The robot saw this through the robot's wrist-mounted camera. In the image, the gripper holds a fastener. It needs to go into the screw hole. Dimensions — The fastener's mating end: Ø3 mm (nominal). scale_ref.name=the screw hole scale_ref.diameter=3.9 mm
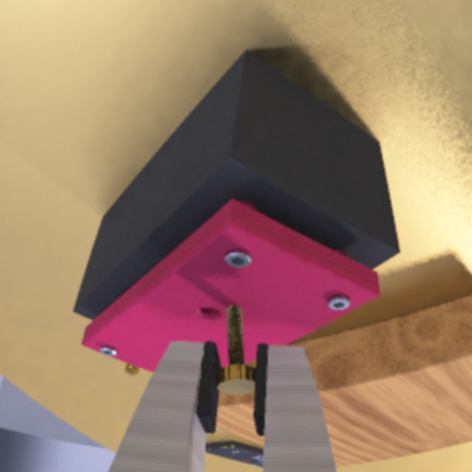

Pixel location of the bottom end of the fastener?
(233, 309)
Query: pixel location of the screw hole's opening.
(209, 313)
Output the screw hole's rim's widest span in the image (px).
20
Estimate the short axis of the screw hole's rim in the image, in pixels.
9
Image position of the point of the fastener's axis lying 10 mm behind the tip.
(236, 354)
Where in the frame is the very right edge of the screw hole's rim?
(218, 314)
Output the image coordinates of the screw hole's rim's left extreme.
(199, 312)
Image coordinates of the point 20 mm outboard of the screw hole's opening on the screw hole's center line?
(198, 408)
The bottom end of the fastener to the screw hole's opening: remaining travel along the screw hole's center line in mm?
0.3 mm
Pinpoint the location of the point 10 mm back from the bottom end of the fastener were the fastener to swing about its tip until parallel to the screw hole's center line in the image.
(230, 356)
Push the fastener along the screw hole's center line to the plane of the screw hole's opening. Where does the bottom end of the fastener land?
(234, 307)
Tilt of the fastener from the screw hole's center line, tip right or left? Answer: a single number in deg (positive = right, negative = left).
-6
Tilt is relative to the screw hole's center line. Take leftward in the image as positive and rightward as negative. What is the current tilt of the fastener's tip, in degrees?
6°
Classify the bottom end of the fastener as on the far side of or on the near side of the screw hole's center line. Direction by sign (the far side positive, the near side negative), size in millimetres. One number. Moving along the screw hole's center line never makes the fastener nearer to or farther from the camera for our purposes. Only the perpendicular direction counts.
-3.7
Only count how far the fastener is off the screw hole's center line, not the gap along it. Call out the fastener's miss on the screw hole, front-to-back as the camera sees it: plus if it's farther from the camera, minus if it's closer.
-3.7 mm
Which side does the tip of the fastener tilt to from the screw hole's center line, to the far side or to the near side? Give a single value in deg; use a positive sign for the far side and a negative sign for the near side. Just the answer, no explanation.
4
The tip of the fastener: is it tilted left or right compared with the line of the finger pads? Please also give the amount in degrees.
7 degrees left
